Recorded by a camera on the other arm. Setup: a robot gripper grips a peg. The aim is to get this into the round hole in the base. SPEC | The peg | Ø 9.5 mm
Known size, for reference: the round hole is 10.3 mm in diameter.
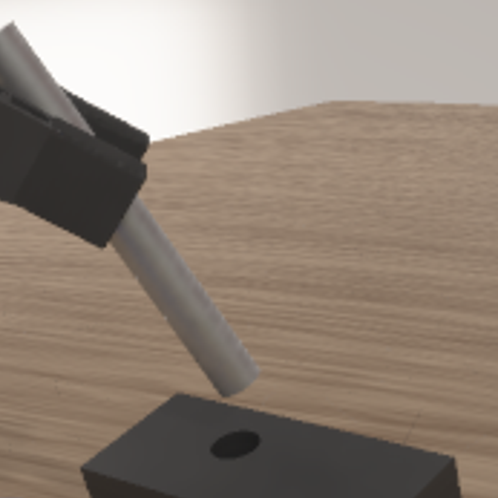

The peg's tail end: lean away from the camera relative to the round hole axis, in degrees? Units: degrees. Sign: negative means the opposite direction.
+5
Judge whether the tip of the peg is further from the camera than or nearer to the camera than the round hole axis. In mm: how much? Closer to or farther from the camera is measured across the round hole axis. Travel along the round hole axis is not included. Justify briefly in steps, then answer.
Leading end at (239, 381), round hole at (235, 444)
Gap along the axis ≈ 12.1 mm
Pushed straight in, it lands at (253, 433)
Its miss has a component of 6.8 px further from the camera
Scale that way ≈ 2.51 px/mm
Offset = 6.8 / 2.51 = 2.7 mm
Answer: Further, 2.7 mm
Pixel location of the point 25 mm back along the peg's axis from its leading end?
(169, 282)
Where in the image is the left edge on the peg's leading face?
(219, 394)
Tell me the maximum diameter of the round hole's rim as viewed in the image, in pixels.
51 px
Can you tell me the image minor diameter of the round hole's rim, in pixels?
26 px
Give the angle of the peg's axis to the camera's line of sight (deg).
68°
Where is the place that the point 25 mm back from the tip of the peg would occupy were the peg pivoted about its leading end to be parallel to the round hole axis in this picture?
(209, 268)
